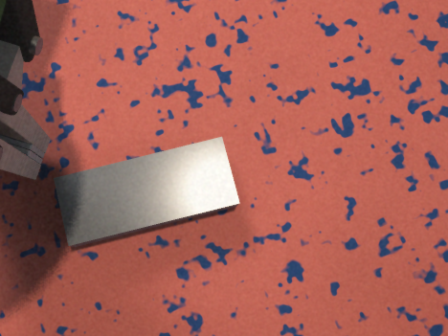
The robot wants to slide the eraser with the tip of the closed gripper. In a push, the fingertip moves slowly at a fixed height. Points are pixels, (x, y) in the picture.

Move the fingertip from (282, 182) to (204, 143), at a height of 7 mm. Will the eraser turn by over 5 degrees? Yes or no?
Yes
